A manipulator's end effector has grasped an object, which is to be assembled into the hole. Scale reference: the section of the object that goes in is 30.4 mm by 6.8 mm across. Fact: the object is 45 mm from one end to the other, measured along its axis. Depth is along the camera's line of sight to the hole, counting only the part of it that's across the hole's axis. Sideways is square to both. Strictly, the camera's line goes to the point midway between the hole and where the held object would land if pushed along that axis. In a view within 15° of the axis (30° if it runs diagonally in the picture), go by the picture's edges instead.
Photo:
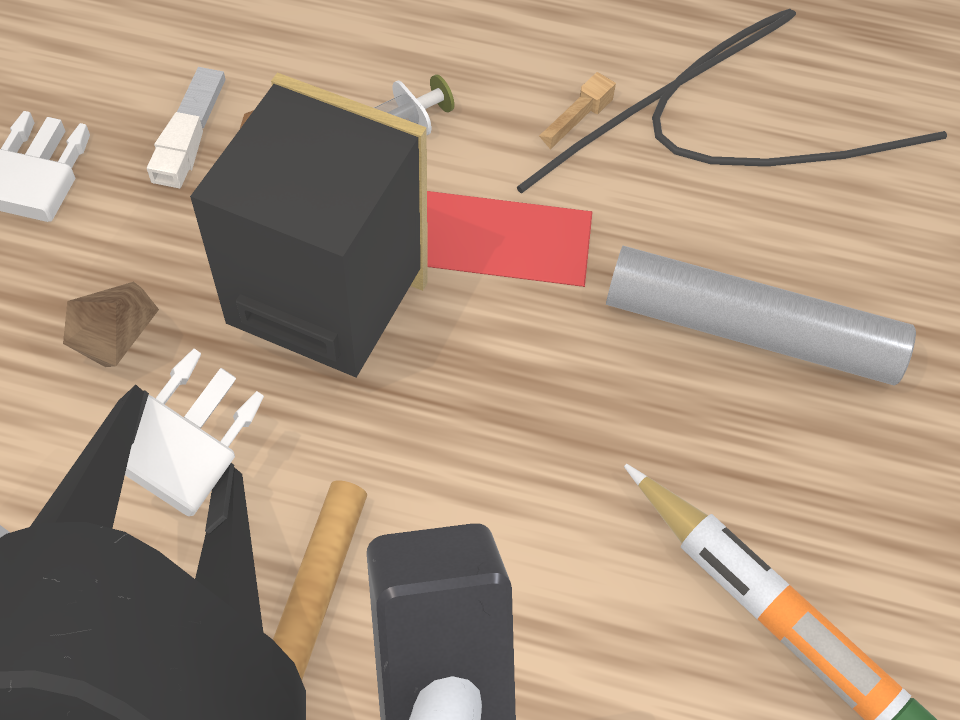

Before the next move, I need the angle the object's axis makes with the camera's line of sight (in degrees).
68

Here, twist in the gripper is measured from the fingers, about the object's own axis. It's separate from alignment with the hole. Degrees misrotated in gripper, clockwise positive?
-18°

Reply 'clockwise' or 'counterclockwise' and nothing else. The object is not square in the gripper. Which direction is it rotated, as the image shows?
counterclockwise

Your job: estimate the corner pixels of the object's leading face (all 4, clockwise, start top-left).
(193, 348), (264, 396), (260, 402), (190, 355)

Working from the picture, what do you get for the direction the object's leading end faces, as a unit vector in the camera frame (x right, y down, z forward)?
[0.45, -0.75, 0.48]

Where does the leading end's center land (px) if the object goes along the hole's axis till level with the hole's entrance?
(265, 316)

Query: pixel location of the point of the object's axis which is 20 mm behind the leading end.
(192, 423)

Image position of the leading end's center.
(227, 375)

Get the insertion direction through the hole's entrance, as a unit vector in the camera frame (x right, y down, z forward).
[0.41, -0.78, 0.48]

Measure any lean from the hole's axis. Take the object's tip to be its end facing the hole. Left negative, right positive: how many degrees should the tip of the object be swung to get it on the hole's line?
-3°

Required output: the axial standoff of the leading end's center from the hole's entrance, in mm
25

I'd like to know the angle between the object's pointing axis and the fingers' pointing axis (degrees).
47

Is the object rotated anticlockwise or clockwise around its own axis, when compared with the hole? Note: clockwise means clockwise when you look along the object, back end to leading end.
Clockwise

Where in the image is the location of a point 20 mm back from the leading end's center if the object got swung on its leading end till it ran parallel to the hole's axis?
(195, 424)

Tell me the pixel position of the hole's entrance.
(285, 332)
